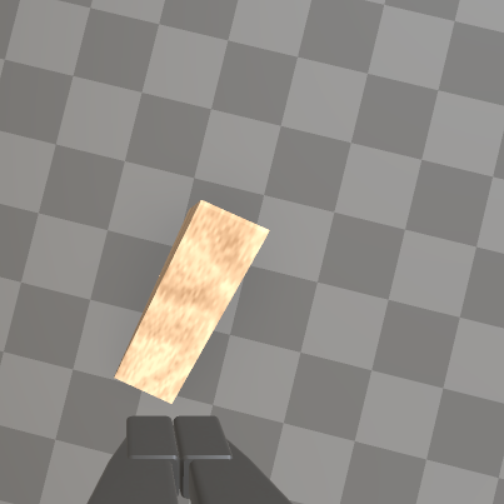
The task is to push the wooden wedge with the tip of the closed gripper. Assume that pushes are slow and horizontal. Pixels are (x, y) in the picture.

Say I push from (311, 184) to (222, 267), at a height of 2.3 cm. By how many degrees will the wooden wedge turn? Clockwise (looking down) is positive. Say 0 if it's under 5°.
0
